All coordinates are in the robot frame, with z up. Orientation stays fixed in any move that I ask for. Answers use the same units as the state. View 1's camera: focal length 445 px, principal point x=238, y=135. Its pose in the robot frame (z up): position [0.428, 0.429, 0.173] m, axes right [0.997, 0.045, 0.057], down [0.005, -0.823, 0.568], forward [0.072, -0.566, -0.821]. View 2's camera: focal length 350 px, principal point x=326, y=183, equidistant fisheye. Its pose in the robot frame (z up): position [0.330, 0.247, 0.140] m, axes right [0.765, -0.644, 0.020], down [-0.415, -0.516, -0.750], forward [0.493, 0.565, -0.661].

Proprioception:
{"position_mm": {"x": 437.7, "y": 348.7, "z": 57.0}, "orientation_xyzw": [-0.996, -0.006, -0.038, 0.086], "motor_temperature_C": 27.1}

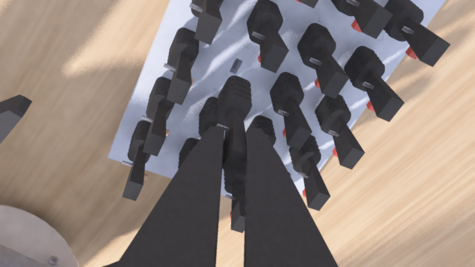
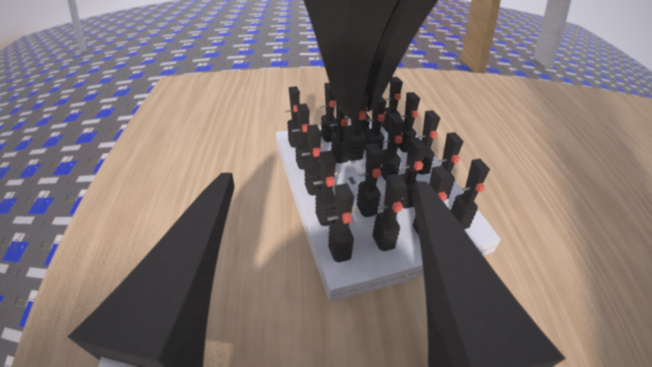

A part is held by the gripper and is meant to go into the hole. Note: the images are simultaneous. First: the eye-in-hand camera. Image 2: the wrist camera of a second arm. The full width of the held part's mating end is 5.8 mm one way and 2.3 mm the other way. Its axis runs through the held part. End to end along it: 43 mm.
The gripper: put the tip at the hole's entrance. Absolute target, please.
{"x": 439.2, "y": 348.4, "z": 42.0}

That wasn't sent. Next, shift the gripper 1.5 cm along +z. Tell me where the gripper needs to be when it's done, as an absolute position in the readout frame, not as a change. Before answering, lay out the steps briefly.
Now at {"x": 437.7, "y": 348.7, "z": 57.0}
Move by {"x": 0.0, "y": 0.0, "z": 15.0}
x: 437.7 + 0.0 = 437.7
y: 348.7 + 0.0 = 348.7
z: 57.0 + 15.0 = 72.0
=> {"x": 437.7, "y": 348.7, "z": 72.0}
